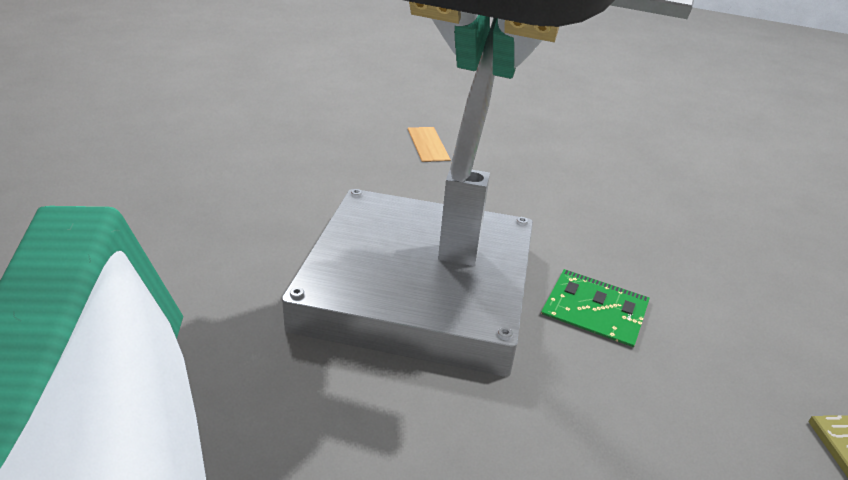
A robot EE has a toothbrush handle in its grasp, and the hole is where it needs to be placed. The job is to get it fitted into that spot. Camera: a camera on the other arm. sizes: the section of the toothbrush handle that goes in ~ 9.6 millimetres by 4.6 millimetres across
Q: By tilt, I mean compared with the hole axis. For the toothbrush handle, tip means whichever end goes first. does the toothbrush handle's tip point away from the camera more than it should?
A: no
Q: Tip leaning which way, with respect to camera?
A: Toward the camera.
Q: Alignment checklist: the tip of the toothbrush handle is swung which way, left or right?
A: left
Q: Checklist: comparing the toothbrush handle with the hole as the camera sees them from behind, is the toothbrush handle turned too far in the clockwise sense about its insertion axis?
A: Yes
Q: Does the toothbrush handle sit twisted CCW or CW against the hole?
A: It sits twisted 16° CW.
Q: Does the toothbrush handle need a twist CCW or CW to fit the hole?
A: It needs a 16° twist CCW.
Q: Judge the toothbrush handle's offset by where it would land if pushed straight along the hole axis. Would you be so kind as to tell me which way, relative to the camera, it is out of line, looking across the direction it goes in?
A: Toward the camera
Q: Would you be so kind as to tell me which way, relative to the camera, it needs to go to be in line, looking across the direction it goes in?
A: Away from the camera
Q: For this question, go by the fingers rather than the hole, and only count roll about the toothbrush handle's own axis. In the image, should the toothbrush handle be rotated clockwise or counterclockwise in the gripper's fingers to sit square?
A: counterclockwise
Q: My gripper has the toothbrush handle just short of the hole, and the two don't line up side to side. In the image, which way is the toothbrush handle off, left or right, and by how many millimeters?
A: Left, 4.2 mm
